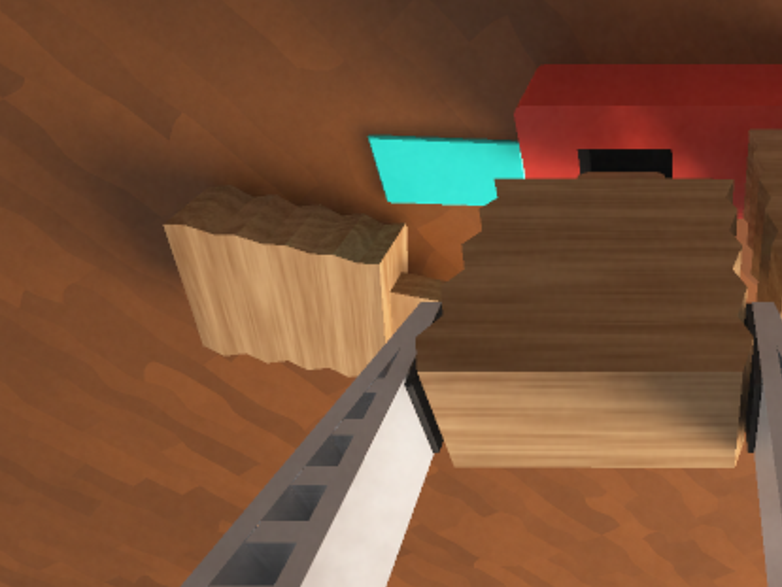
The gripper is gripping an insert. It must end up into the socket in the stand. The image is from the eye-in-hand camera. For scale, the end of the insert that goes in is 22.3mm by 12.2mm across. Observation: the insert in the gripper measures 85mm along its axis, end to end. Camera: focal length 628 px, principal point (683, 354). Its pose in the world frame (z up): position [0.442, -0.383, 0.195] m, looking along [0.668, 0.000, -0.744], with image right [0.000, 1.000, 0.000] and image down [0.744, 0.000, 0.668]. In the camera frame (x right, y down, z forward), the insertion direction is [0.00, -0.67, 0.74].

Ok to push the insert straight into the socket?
Yes. It's lined up and straight, so slide it straight in.

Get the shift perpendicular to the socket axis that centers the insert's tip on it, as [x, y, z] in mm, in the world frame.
[-0.3, 0.2, 0.0]

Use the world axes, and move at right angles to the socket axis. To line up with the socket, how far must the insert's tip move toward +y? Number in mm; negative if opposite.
0

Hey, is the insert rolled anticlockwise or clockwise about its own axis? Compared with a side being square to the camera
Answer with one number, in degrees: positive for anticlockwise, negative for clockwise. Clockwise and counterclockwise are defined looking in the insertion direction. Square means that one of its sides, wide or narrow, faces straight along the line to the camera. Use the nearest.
+12

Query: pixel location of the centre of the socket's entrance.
(626, 175)

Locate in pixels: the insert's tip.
(624, 188)

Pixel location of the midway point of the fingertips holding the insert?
(601, 337)

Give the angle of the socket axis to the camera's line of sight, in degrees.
26

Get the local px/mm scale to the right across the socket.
3.6

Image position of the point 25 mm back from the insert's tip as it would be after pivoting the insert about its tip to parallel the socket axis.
(616, 237)

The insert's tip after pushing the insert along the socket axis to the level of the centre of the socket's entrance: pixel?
(625, 177)
